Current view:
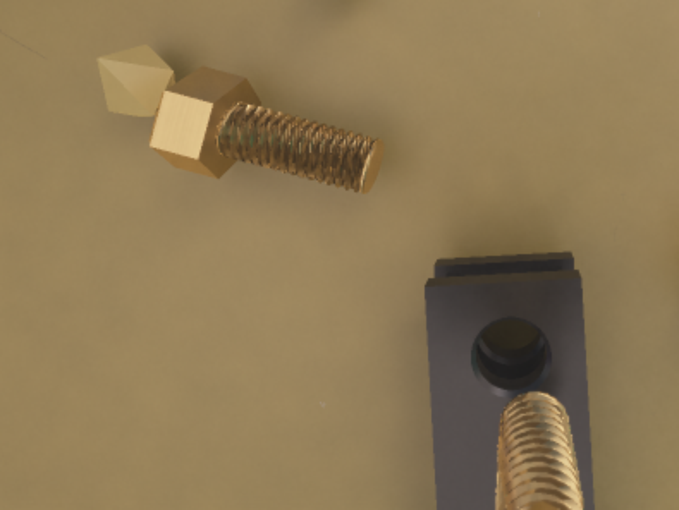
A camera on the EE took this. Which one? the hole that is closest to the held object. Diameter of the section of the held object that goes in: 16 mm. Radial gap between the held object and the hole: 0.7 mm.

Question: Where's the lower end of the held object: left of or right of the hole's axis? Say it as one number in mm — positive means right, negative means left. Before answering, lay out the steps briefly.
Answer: Tip at [533, 424], hole at [511, 357]
Gap along the axis ≈ 9.1 mm
Pushed straight in, it lands at [532, 400]
Its miss has a component of 19.3 px right
Scale that way ≈ 4.12 px/mm
Offset = 19.3 / 4.12 = 4.7 mm
=> 4.7

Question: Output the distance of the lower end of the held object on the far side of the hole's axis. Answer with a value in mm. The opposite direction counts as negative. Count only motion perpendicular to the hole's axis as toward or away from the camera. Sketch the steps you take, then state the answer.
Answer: Tip at [533, 424], hole at [511, 357]
Gap along the axis ≈ 9.1 mm
Pushed straight in, it lands at [532, 400]
Its miss has a component of 43.7 px farther from the camera
Scale that way ≈ 4.12 px/mm
Offset = 43.7 / 4.12 = 10.6 mm
=> 10.6

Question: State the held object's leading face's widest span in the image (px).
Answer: 64

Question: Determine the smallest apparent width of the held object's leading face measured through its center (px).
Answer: 64

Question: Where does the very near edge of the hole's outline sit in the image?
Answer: [509, 321]

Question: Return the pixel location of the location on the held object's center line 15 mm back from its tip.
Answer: [537, 472]

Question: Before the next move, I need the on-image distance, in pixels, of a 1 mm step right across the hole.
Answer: 4.1

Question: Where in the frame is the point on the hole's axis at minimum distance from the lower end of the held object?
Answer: [511, 377]
